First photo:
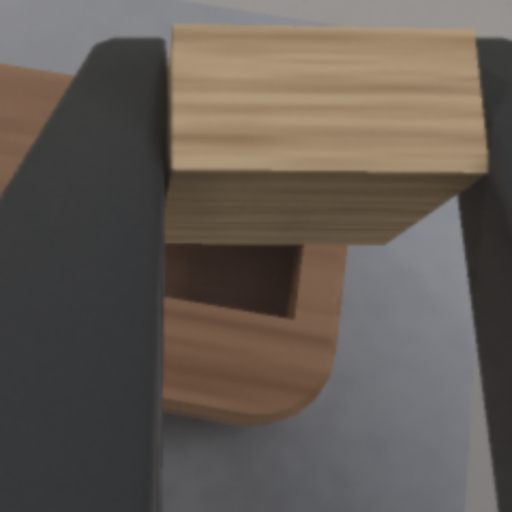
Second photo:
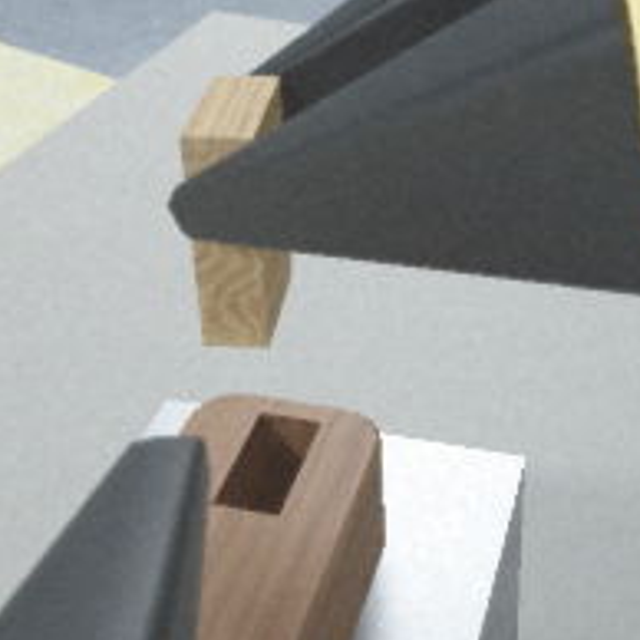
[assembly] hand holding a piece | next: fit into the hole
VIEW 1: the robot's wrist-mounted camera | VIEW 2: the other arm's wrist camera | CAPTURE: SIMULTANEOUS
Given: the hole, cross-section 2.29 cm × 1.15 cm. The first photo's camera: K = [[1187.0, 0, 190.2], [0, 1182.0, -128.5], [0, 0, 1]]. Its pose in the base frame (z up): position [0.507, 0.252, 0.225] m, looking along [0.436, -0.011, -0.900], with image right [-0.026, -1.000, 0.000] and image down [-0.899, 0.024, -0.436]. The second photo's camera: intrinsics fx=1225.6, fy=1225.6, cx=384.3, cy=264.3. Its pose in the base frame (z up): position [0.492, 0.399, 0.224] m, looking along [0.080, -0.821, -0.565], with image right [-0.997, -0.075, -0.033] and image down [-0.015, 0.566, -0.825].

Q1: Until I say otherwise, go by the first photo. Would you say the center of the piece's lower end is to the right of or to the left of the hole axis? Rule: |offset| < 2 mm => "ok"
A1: right
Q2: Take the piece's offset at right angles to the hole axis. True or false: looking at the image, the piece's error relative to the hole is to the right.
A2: True
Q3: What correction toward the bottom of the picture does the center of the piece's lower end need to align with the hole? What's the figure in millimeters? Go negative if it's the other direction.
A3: +1.8
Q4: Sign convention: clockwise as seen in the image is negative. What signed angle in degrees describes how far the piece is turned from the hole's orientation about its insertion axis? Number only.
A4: 9.6
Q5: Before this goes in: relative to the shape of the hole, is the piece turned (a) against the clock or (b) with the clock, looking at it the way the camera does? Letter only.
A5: a
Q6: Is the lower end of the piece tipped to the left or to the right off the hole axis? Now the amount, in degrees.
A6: left, 3.1 degrees
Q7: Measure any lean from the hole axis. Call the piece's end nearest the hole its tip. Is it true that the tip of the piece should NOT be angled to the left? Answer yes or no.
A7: yes
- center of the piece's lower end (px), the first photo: (270, 189)
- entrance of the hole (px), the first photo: (203, 250)
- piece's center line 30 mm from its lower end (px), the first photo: (316, 114)
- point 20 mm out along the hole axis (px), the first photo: (205, 221)
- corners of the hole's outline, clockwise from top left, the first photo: (115, 184), (307, 217), (294, 320), (96, 284)
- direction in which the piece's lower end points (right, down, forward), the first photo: [-0.05, 0.43, 0.90]
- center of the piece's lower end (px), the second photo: (250, 308)
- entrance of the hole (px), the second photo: (269, 461)
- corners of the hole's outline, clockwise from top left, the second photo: (260, 412), (322, 422), (278, 516), (211, 503)
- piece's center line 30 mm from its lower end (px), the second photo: (234, 137)
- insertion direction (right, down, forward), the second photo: [0.03, 0.82, 0.56]
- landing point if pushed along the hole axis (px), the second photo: (265, 435)
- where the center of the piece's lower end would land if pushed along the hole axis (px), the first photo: (256, 234)
